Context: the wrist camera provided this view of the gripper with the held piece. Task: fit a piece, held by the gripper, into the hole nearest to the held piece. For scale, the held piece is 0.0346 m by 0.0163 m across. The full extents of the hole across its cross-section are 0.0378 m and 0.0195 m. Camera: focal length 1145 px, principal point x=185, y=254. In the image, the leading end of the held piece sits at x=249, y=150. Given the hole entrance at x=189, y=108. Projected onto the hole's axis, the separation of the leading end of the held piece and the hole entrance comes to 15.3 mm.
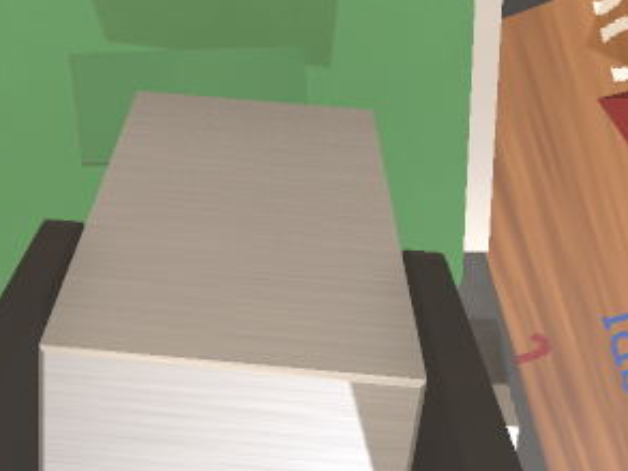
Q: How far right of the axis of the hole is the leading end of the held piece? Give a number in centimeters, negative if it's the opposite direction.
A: 1.1

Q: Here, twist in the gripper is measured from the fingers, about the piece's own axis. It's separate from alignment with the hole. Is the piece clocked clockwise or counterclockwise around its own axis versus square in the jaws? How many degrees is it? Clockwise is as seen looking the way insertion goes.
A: 0 deg

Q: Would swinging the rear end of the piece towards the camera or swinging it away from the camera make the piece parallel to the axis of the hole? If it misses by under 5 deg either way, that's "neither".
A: neither

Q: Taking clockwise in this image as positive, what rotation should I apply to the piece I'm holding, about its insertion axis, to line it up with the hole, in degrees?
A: -7°

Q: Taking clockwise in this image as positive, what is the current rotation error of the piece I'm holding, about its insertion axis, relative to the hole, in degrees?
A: +7°

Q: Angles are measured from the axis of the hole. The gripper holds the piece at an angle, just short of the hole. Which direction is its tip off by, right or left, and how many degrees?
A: Left, 2 degrees

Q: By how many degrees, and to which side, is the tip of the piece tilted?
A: 2° to the left

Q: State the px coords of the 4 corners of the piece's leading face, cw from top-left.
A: x=141, y=93, x=368, y=111, x=355, y=206, x=137, y=188

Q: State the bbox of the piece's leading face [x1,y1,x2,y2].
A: [137, 93, 368, 206]

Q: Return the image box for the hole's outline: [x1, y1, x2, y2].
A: [69, 45, 307, 166]

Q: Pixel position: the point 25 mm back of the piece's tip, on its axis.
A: x=243, y=218

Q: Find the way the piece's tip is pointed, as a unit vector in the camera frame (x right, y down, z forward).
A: [0.08, -0.44, 0.90]

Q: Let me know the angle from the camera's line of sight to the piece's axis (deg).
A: 21

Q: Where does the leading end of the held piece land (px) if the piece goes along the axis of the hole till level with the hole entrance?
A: x=255, y=117
